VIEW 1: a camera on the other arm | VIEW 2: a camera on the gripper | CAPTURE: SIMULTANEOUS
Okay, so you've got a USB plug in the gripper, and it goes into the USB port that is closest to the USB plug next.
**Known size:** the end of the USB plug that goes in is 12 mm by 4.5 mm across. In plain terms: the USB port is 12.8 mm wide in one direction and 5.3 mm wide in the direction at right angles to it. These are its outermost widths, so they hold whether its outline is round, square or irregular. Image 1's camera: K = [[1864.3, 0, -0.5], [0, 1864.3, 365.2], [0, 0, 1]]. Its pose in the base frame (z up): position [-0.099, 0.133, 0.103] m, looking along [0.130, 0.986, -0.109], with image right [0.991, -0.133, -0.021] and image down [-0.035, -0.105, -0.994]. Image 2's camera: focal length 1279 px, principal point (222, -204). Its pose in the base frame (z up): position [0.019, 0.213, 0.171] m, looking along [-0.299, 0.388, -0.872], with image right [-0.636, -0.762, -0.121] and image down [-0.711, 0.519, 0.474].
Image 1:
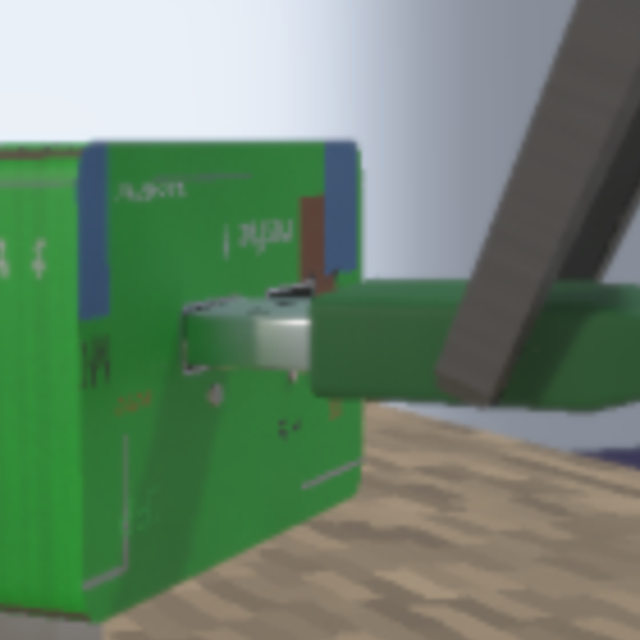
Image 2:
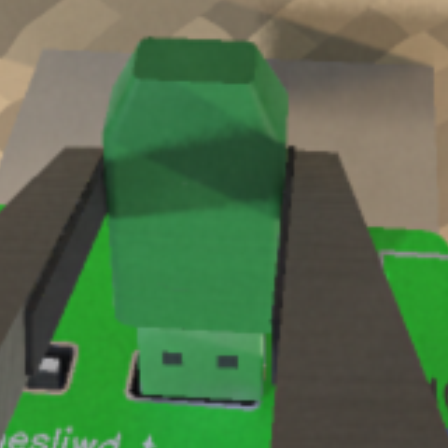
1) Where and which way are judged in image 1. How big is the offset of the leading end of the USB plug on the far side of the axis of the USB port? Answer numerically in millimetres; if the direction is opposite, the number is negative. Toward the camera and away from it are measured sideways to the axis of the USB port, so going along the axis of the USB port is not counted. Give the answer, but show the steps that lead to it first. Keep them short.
Image 1: tip at (212, 331), USB port at (212, 333)
Image 2: tip at (202, 379), USB port at (195, 378)
Let g be the gap along the axis, d the offset away from image 1's camera, and s the offset downward in image 1
s ≈ -0.2 mm
In image 1 it looks 0.0 mm out along the axis: 0.92 g + 0.39 d = 0.0
In image 2 it looks 0.7 mm across the axis (right is positive): -0.95 d + 0.31 s = 0.7
Solving: g = 0.3 mm, d = -0.8 mm
Final answer: -0.8
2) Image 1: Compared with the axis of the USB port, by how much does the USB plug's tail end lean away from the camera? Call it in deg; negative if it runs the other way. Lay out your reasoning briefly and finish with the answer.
If it were straight, the USB plug would be seen about 67° from end-on
It's seen about 65° from end-on
Its tail end leans 67 - 65 = 2° towards the camera, so its tip points away from the camera
Final answer: -2
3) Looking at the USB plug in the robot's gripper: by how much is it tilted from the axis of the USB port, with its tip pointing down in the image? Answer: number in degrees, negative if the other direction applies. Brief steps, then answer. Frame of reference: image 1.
Tip at (212, 331)
30 mm back along its center line: (554, 344)
If it were straight, that would be at (557, 340)
The difference has a component of 3.3 px down in the image
At about 12.46 px/mm, that's 3.3 / 12.46 = 0.3 mm
Its tail end leans asin(0.3 / 30) = 1° that way, so its tip points up in the image
Final answer: -1
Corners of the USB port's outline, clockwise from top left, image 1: (182, 309), (239, 298), (240, 356), (183, 370)
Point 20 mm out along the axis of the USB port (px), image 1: (433, 340)
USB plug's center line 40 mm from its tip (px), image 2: (195, 65)
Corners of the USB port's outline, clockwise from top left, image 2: (137, 351), (261, 360), (256, 406), (128, 396)
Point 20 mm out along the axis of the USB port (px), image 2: (183, 234)
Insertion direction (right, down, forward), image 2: [0.05, 0.88, 0.47]
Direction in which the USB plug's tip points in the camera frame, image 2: [0.01, 0.88, 0.47]
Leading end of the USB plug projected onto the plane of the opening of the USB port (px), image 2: (203, 381)
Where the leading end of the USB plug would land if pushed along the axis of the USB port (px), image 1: (209, 330)
